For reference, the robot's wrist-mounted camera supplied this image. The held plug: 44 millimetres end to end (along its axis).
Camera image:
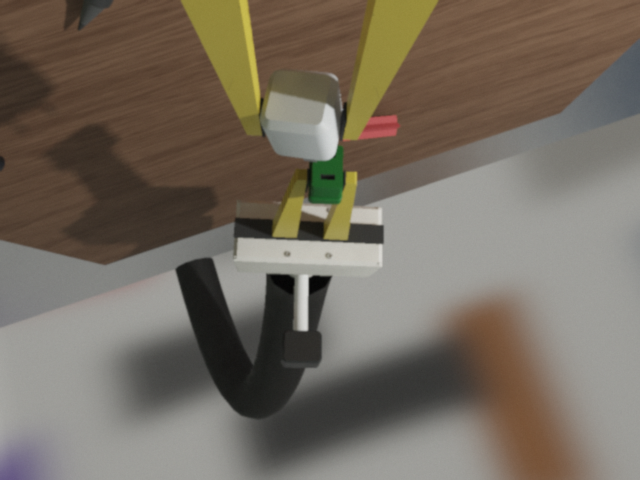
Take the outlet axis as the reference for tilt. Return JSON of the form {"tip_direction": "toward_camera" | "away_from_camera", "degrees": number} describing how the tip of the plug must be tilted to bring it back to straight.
{"tip_direction": "toward_camera", "degrees": 2}
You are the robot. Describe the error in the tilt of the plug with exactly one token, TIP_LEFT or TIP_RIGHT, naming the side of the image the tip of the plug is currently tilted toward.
TIP_RIGHT
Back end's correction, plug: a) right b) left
a
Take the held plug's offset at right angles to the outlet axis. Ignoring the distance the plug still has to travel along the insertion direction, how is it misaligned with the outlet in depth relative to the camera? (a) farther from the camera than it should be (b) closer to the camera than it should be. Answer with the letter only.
b
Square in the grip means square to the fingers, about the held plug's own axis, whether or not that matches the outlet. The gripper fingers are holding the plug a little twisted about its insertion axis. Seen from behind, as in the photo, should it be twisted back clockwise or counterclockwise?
Counterclockwise
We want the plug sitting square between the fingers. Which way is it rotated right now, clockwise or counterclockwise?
Right now it's rotated clockwise, by 10°.
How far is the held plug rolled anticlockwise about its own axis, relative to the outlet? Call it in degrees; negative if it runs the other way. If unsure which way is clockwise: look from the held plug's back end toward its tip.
-10
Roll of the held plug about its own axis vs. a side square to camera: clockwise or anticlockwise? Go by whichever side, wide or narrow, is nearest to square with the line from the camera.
Clockwise
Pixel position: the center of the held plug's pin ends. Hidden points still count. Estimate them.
x=313, y=148
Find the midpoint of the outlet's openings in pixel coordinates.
x=327, y=165
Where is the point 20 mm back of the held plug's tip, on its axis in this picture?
x=307, y=127
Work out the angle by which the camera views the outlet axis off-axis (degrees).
24°
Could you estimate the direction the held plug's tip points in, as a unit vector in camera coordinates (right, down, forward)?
[0.12, 0.24, 0.96]
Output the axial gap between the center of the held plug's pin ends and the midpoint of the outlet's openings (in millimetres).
24 mm
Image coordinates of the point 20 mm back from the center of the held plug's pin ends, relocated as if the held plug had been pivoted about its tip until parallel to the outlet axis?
x=315, y=127
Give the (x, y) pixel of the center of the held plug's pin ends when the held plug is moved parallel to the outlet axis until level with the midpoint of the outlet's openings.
x=311, y=168
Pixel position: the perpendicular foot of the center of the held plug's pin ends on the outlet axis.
x=331, y=145
